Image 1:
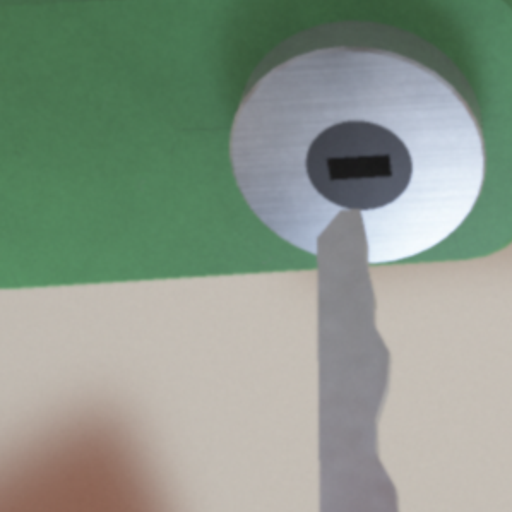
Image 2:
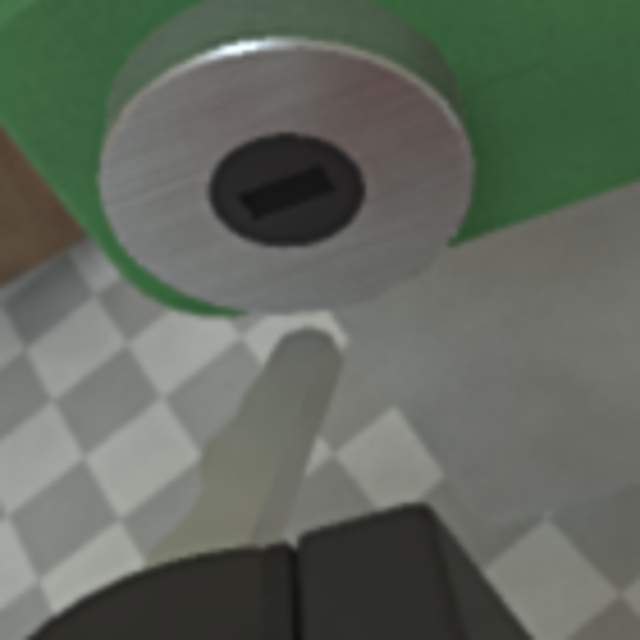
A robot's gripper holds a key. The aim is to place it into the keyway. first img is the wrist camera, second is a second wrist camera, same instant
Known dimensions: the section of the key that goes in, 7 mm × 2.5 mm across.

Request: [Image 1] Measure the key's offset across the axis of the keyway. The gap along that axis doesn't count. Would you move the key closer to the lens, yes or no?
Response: No

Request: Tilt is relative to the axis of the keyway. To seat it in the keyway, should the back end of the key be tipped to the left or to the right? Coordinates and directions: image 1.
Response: left

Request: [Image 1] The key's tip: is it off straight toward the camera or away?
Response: Toward, by 26°.

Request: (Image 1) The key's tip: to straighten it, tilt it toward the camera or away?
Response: Away, by 26°.

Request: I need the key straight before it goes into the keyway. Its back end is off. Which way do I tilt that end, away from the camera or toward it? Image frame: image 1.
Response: Toward the camera.
